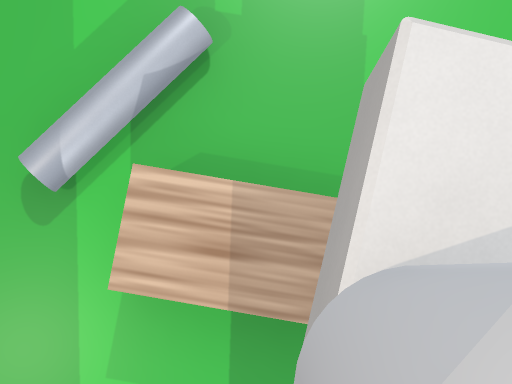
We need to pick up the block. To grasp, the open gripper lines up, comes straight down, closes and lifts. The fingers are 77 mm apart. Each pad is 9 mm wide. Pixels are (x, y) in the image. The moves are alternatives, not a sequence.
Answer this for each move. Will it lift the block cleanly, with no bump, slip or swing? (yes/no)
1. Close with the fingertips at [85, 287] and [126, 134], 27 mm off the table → no
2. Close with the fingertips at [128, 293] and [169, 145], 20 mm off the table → yes
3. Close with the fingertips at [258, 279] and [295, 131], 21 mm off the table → no
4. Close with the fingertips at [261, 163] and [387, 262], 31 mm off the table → no
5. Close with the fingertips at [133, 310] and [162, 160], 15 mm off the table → yes
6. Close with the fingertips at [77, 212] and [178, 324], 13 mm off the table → no
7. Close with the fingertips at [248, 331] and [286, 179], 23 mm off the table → yes
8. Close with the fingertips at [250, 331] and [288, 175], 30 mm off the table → yes
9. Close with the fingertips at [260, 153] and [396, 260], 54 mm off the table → no
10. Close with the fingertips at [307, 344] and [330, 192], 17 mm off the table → yes
